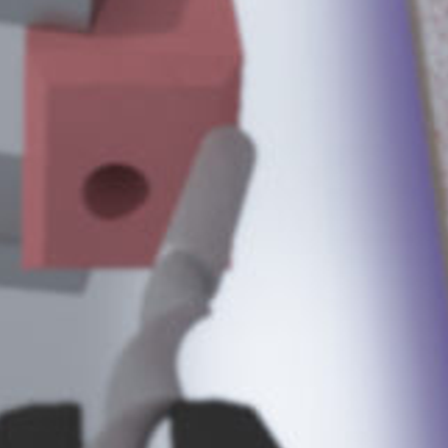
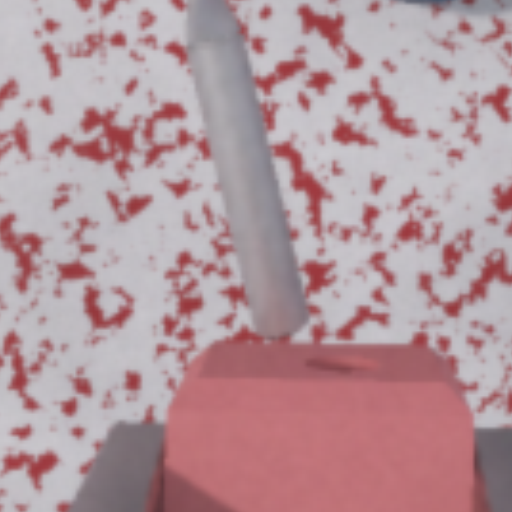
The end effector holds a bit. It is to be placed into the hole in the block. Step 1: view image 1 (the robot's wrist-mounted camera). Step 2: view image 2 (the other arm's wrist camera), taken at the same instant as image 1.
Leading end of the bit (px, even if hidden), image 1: (229, 151)
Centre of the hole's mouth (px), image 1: (116, 192)
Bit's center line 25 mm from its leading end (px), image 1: (190, 266)
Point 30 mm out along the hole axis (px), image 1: (125, 439)
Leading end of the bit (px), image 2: (283, 329)
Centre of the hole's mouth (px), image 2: (342, 363)
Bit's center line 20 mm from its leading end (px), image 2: (232, 116)
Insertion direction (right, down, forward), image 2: [-0.02, 1.00, -0.03]
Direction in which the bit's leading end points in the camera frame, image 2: [0.21, 0.96, 0.20]
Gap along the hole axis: 1 mm
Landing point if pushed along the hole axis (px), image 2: (283, 340)
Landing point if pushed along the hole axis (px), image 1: (228, 145)
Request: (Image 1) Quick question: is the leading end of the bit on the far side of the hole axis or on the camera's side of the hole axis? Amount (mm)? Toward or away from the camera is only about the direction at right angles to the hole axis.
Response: 4 mm to the camera's side
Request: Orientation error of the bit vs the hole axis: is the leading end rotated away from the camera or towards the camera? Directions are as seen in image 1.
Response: Away
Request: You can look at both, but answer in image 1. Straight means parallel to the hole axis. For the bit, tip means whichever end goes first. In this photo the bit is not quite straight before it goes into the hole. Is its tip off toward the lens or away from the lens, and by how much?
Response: Away from the lens, 15°
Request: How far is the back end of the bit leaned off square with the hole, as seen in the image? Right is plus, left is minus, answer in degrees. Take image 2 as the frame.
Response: -14°
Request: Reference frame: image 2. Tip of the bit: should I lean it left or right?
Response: Left.
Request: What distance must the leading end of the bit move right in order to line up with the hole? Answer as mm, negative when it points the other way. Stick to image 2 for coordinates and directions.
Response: +5
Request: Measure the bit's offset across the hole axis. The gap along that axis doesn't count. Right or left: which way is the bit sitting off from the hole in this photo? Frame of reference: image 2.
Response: left
